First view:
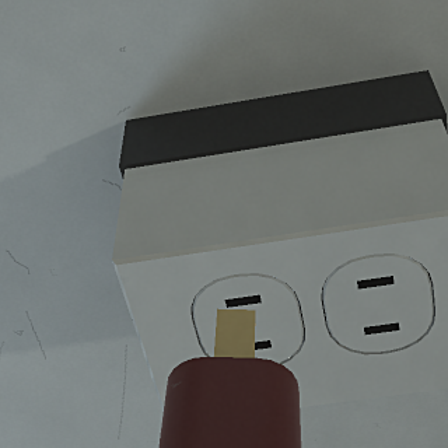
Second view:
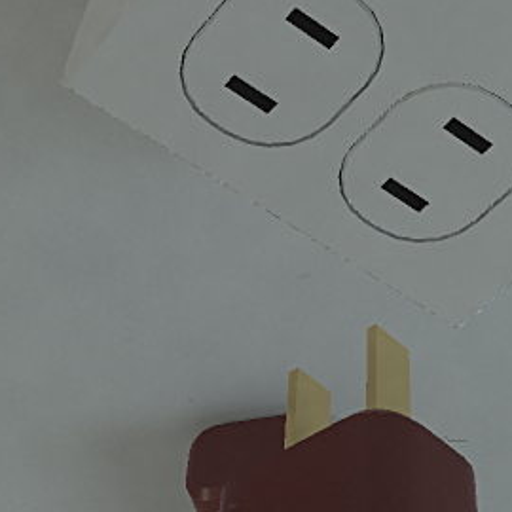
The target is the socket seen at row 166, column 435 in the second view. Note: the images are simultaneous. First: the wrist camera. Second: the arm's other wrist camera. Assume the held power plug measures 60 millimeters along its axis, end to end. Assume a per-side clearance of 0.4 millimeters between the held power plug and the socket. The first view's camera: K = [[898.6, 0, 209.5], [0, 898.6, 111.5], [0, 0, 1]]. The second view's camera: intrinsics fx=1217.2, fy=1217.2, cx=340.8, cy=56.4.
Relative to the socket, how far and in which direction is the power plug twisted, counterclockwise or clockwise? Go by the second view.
It's twisted 10° clockwise.

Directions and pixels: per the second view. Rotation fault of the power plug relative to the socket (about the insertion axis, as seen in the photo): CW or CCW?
CW

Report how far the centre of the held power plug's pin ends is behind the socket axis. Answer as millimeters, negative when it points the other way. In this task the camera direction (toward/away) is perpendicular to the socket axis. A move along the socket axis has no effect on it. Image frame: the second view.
13.1

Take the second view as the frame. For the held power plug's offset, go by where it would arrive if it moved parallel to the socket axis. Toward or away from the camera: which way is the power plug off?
Away from the camera

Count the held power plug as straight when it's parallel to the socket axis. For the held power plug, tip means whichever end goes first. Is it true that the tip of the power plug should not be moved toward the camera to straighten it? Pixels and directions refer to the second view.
Yes

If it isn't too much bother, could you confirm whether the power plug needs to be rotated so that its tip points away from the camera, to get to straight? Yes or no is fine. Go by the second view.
Yes

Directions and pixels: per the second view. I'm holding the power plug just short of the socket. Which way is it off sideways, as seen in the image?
Left.

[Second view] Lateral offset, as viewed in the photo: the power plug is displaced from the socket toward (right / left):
Left
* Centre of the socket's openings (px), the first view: (248, 324)
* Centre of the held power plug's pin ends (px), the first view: (236, 340)
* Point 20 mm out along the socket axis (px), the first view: (252, 404)
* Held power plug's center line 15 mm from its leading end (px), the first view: (233, 408)
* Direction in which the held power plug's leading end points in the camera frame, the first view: [0.06, -0.48, 0.88]
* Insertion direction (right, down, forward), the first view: [0.00, -0.53, 0.85]
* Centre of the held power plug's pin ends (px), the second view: (348, 358)
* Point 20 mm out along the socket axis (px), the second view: (446, 267)
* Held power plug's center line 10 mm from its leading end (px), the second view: (347, 426)
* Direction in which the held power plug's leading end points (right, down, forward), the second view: [0.02, -0.60, 0.80]
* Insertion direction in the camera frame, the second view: [0.00, -0.53, 0.85]
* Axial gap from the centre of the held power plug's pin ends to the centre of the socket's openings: 21.3 mm
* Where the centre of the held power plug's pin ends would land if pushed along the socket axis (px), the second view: (348, 245)
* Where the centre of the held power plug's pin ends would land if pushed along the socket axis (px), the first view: (234, 256)

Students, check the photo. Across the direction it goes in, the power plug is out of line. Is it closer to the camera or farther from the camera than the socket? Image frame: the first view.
Closer

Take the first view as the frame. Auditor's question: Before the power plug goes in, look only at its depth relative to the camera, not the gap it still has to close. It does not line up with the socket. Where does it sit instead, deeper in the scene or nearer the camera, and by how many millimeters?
Nearer the camera, 18.0 mm
